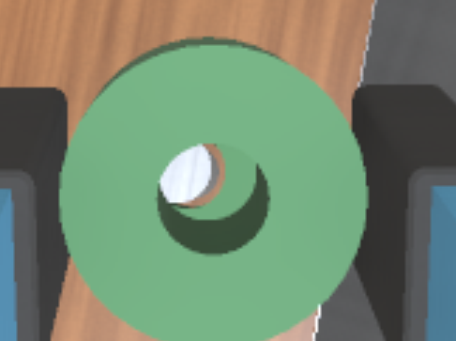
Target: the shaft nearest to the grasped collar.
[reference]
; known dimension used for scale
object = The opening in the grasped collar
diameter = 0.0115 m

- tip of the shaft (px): (176, 168)
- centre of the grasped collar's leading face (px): (207, 171)
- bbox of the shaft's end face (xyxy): [141, 133, 211, 203]
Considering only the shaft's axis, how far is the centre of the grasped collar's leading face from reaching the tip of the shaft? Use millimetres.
Hard to tell when looking along the axis: roughly 0 to 19 mm. A look from the side would settle it.
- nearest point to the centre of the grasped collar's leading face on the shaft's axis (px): (171, 167)
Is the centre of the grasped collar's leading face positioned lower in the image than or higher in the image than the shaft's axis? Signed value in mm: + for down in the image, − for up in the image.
1
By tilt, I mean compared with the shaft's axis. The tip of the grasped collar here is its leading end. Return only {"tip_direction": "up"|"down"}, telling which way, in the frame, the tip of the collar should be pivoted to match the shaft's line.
{"tip_direction": "down"}
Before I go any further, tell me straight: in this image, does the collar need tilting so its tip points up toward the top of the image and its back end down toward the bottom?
No
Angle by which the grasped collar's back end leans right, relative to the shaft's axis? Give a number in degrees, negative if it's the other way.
3
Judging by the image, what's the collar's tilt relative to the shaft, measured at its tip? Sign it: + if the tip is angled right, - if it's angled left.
-3°
